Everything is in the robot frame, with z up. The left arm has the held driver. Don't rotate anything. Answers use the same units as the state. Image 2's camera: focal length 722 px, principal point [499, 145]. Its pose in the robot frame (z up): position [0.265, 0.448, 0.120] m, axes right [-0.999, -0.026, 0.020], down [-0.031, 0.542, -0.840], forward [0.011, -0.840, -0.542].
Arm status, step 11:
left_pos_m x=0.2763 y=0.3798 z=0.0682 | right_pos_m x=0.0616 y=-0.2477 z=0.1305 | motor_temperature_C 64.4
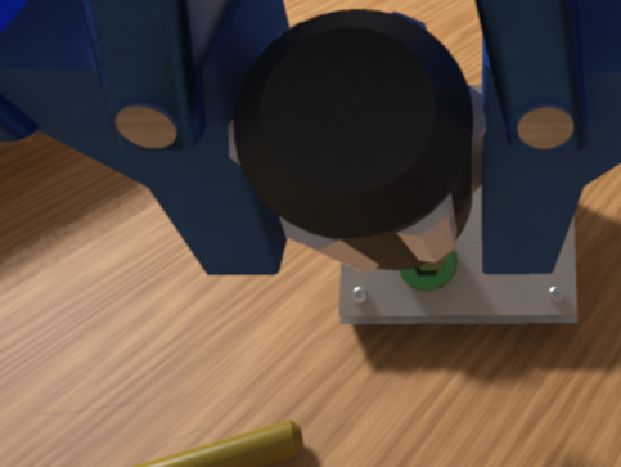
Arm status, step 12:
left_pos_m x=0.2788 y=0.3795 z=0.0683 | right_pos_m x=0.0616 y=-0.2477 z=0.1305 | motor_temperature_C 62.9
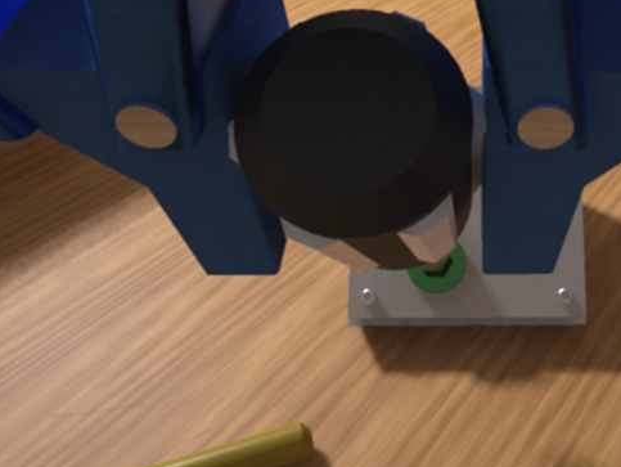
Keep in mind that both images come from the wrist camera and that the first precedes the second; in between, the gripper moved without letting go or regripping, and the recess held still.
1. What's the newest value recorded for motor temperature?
62.9 C

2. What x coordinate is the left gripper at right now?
0.2788

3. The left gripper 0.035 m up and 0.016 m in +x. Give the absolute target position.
x=0.2948 y=0.3795 z=0.1033

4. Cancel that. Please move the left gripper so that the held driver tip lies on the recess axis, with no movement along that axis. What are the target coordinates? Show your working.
Now at x=0.2788 y=0.3795 z=0.0683
Move by x=-0.0001 y=0.0001 z=-0.0001
x: 0.2788 - 0.0001 = 0.2787
y: 0.3795 + 0.0001 = 0.3796
z: 0.0683 - 0.0001 = 0.0682
So: x=0.2787 y=0.3796 z=0.0682
